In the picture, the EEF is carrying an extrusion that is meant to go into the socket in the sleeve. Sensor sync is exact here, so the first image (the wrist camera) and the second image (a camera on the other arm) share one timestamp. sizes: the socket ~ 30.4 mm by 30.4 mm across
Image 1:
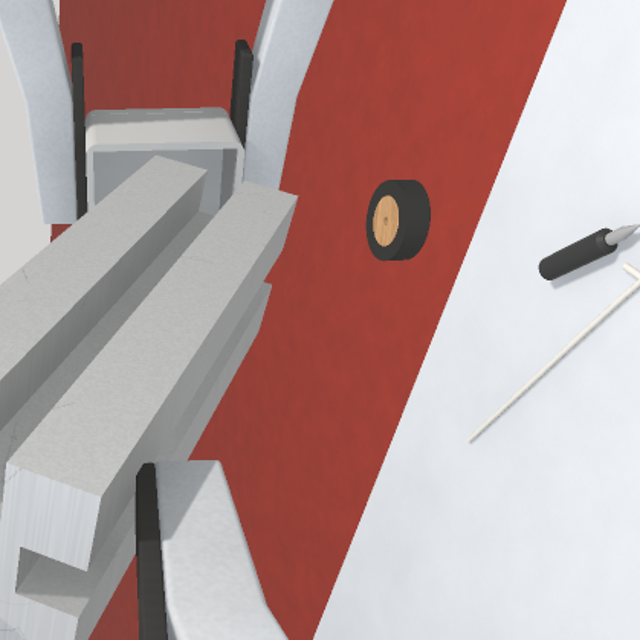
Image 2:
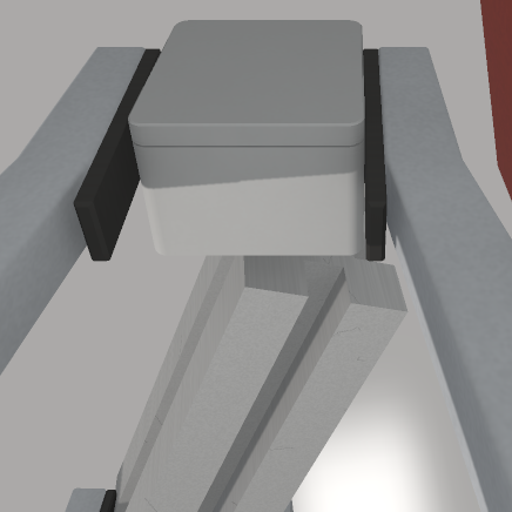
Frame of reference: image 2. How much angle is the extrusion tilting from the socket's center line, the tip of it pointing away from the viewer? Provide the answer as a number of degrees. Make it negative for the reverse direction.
0
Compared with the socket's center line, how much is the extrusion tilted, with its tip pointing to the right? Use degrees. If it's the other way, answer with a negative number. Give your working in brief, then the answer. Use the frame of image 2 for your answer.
Tip at (319, 237)
50 mm back along its center line: (238, 399)
If it were straight, that would be at (324, 400)
The difference has a component of 86.3 px to the left
At about 4.51 px/mm, that's 86.3 / 4.51 = 19.1 mm
Its back end leans asin(19.1 / 50) = 22° that way, so its tip points to the right
So: +22
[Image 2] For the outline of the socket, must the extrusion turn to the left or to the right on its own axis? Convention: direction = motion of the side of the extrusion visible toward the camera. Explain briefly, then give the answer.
Across its tip, its midline runs from (242, 223) to (390, 250)
Matched to the socket, that would run from (243, 213) to (391, 259)
So it's rolled about 10° to the right
So: left
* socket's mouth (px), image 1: (163, 221)
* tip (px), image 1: (209, 246)
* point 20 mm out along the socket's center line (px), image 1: (171, 259)
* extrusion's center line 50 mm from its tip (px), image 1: (129, 346)
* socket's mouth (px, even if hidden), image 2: (268, 186)
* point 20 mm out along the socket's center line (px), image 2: (275, 267)
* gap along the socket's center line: 12.7 mm
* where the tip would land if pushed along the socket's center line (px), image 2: (317, 184)
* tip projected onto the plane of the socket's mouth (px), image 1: (202, 223)
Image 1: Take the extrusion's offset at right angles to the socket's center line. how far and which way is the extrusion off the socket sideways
8.2 mm right
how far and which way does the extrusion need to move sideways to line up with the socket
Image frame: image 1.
8.2 mm left
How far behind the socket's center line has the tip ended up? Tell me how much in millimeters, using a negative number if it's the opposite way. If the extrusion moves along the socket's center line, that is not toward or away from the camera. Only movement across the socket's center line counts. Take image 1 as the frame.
+2.9
